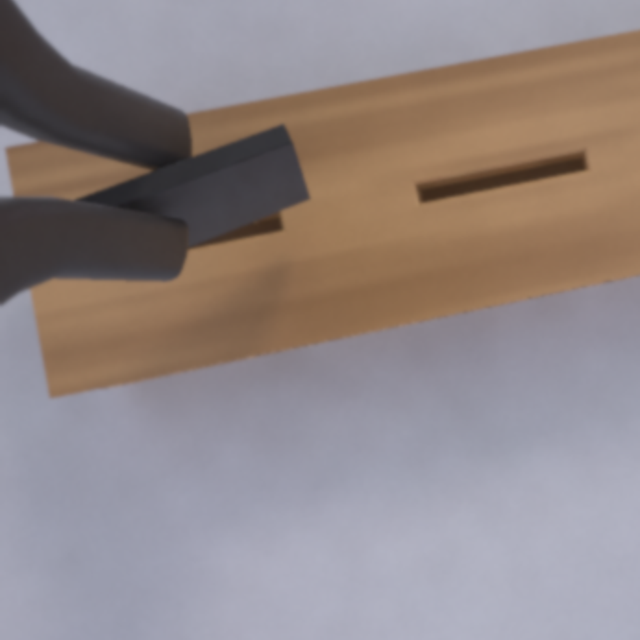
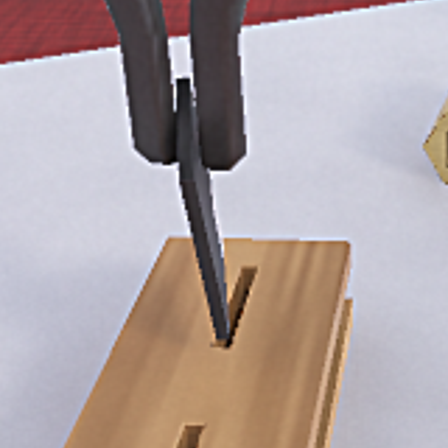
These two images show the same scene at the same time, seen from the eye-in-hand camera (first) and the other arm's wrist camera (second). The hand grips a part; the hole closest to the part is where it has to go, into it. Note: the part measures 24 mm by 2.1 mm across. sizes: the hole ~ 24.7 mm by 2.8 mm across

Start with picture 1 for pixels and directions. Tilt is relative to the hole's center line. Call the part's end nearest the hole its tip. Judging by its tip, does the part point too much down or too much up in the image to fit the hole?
down
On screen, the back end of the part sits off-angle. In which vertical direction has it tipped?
Up
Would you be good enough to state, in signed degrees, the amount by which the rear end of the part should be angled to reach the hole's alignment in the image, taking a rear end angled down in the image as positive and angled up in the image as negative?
+5°
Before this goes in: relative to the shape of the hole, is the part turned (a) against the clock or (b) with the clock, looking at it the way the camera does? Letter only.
a
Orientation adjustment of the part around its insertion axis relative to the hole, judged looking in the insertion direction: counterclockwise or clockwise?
clockwise
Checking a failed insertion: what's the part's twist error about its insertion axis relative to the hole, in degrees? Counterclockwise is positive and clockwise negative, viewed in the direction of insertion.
13°
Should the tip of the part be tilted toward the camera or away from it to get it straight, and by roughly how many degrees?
Toward the camera, 11°
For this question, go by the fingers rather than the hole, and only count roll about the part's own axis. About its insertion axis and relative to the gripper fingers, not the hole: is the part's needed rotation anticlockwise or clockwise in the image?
clockwise
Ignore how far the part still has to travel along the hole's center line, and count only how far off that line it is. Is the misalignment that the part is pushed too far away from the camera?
No
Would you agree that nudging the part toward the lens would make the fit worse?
Yes
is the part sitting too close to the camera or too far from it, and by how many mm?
too close to the camera, 6.2 mm
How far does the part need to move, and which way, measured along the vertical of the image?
2.3 mm toward the bottom
